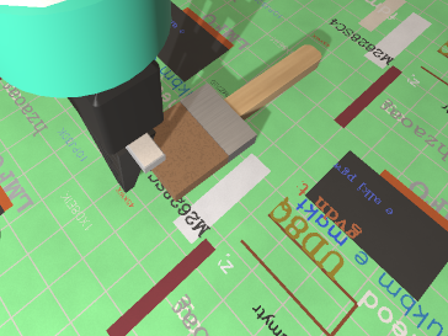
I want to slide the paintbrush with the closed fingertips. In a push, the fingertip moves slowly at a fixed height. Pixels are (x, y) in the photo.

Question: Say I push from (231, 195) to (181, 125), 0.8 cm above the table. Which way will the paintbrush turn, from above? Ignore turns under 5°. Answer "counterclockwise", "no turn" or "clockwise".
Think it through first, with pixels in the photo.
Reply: In the photo, it goes mostly up.
The center of mass is at (222, 117).
The push's line passes left of the center of mass.
Pushing up, left of the center of mass, turns it clockwise.
Answer: clockwise
